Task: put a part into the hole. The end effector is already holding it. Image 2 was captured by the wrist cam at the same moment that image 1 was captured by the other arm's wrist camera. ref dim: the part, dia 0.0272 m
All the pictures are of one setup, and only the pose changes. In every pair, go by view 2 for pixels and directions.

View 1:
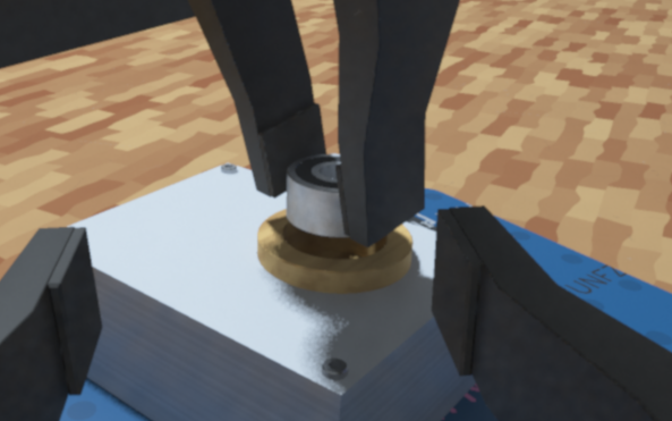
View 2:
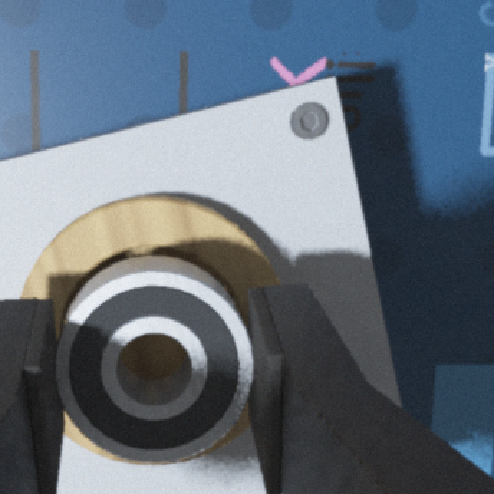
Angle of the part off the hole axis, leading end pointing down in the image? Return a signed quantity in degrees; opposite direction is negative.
0.0

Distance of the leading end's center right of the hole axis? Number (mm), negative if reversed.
0.0

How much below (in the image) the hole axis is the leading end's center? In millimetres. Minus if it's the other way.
0.0
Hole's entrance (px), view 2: (152, 336)
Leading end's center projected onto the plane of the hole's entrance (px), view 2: (152, 336)

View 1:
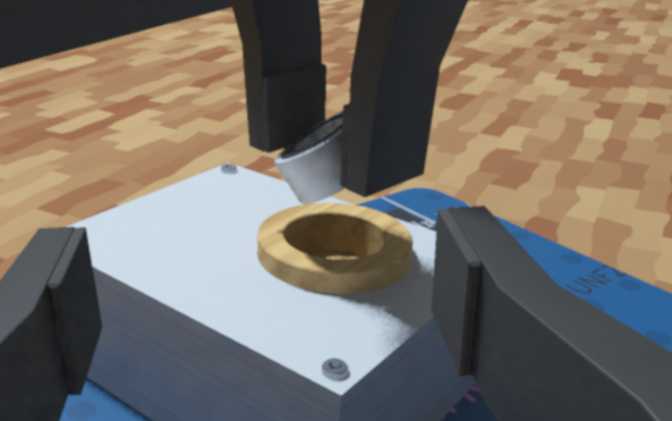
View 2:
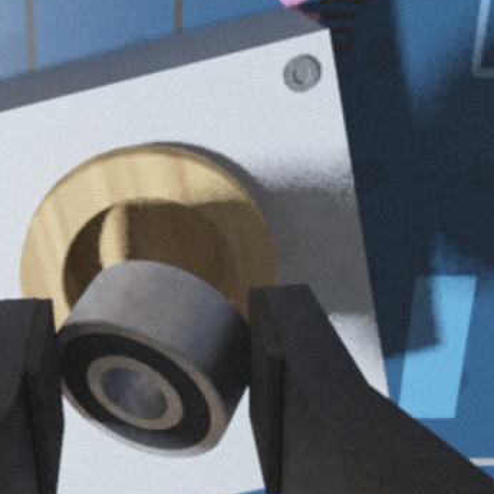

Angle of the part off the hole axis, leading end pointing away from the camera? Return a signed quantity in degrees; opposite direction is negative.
-22.0

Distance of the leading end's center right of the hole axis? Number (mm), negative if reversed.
+2.7

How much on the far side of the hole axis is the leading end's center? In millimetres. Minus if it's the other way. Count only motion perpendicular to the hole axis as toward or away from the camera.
+1.0
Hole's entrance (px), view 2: (148, 280)
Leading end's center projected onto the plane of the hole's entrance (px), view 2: (165, 285)

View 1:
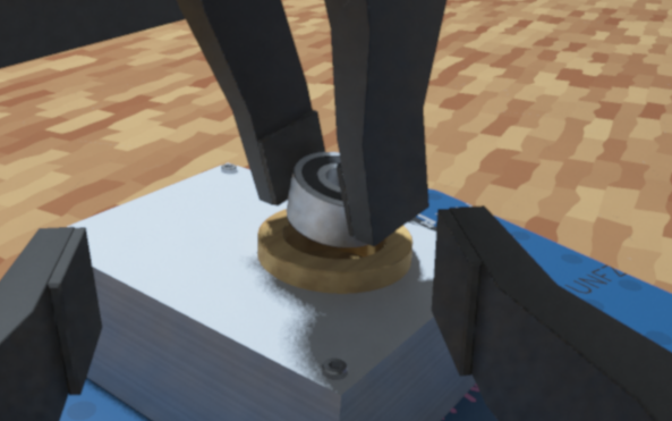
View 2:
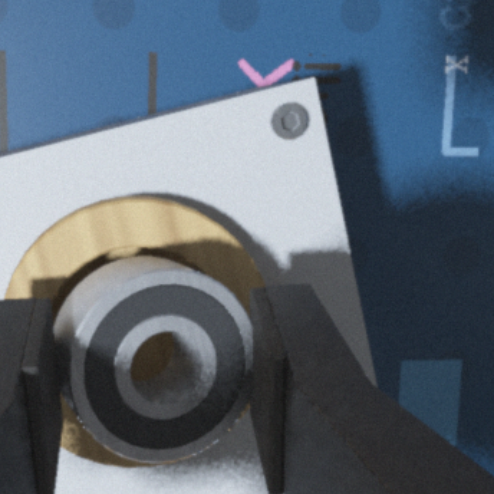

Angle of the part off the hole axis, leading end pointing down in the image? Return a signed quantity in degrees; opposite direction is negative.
+0.5

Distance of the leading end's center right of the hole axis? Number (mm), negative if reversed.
0.0

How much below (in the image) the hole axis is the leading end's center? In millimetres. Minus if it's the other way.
+0.1
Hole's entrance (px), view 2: (138, 338)
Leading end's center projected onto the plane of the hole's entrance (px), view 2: (138, 338)

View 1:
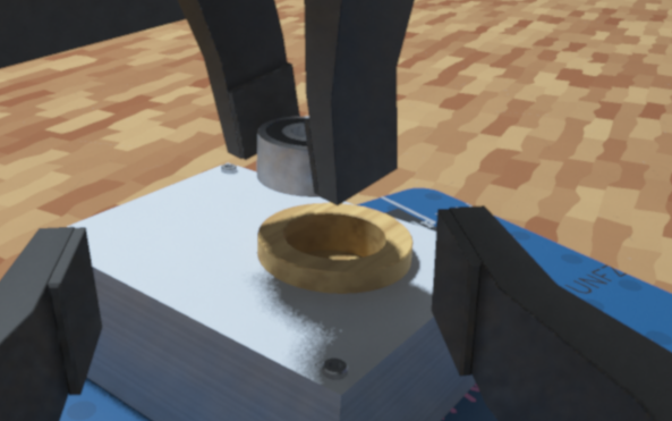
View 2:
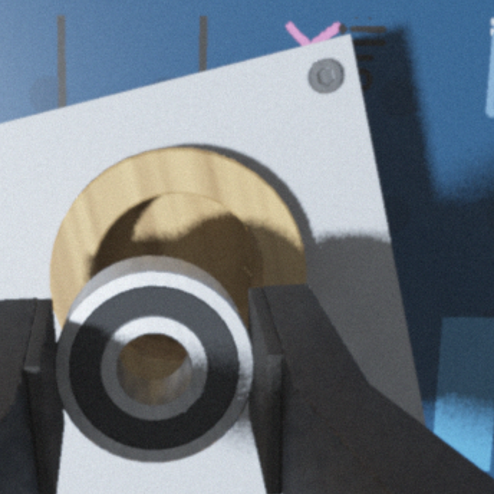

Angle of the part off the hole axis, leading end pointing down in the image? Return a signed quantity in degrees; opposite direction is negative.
+0.7

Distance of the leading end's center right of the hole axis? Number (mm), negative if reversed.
-4.3

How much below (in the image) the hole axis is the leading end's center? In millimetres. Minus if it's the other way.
+6.8
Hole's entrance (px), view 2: (178, 279)
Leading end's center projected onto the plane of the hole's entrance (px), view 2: (152, 319)
